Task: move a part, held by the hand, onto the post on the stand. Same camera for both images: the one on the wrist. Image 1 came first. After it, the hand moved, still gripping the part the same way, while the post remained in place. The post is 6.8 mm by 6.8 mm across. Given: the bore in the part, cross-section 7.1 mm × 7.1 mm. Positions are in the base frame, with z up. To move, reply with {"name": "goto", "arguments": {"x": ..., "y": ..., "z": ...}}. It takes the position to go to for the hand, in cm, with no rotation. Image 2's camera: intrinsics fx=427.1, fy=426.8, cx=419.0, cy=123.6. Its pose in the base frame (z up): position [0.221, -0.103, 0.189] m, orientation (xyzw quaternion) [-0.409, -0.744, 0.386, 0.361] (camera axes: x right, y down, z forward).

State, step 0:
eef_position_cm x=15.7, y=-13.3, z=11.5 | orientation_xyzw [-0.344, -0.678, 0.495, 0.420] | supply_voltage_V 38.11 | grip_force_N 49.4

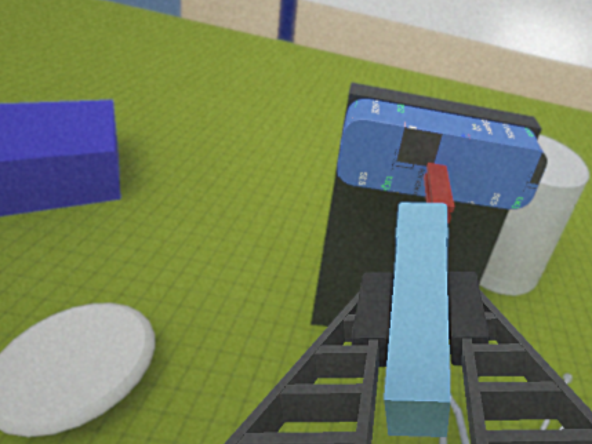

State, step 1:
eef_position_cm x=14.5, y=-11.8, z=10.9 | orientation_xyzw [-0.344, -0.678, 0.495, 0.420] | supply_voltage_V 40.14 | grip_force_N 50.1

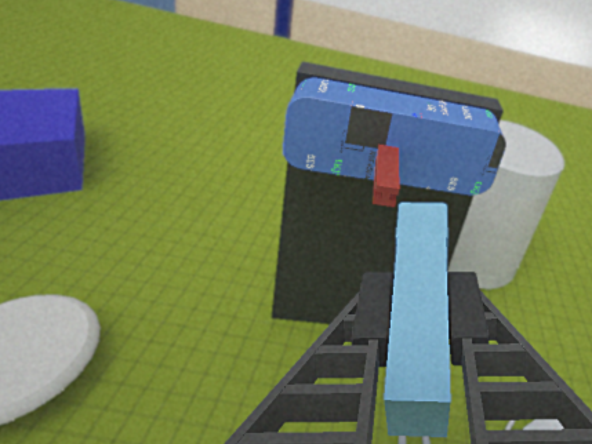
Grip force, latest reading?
50.1 N

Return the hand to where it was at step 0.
{"name": "goto", "arguments": {"x": 15.7, "y": -13.3, "z": 11.5}}
